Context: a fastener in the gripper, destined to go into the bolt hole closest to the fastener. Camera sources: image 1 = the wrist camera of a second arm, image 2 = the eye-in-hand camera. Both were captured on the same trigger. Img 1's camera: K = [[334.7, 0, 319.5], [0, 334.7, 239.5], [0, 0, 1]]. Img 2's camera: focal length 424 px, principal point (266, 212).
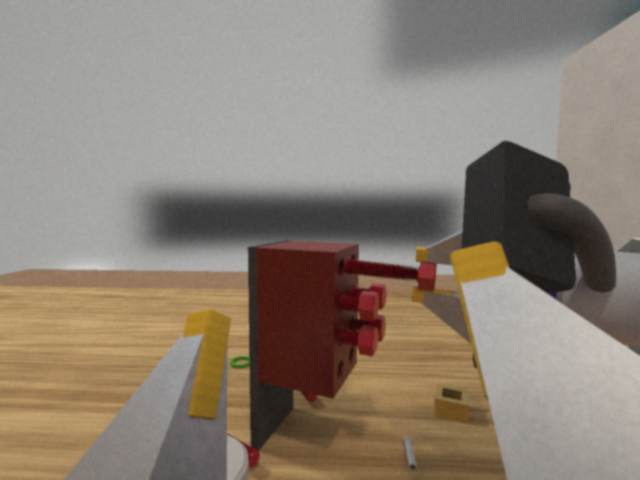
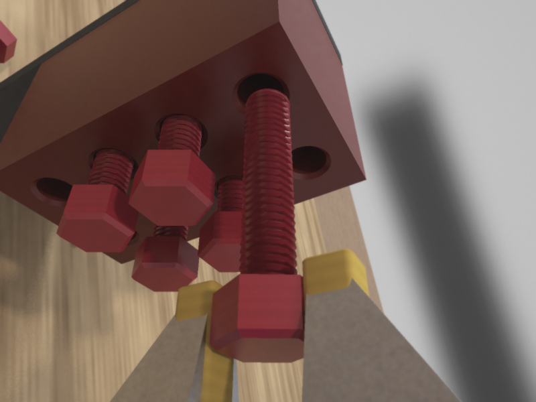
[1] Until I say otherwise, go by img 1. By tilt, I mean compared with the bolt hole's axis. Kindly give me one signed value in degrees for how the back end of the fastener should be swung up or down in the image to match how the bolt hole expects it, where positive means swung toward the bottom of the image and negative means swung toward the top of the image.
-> -2°

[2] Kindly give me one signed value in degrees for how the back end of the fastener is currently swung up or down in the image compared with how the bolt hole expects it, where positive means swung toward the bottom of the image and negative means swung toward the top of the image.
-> +2°

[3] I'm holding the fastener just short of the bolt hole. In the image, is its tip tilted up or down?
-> Up

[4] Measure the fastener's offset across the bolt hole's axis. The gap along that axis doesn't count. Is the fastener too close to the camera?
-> No.

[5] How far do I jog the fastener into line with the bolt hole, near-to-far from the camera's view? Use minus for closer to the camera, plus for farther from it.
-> -0.6 mm

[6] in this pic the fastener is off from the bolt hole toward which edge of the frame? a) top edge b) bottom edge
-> a

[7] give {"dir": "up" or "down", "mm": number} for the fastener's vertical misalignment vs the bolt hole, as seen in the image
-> {"dir": "up", "mm": 1.7}

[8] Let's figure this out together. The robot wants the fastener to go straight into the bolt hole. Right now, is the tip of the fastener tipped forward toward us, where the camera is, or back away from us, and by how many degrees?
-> Forward toward us, 4 degrees.
